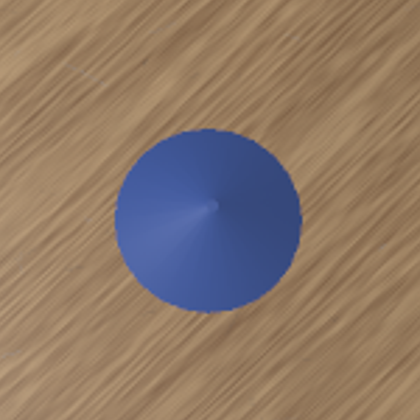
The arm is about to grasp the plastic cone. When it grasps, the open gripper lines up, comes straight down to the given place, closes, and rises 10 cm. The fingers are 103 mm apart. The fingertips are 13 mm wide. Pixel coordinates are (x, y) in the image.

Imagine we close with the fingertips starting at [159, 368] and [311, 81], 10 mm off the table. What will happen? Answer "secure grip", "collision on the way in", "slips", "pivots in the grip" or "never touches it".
slips
